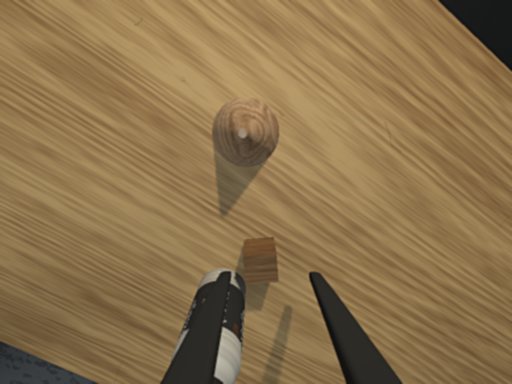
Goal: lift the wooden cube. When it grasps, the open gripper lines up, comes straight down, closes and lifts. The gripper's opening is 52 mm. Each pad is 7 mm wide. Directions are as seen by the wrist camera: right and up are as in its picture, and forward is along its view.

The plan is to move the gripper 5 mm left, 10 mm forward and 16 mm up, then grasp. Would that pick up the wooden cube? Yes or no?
Yes

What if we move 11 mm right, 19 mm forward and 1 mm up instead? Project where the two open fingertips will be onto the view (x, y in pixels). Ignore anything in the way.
[249, 263] and [317, 263]

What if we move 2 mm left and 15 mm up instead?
[228, 251] and [305, 252]
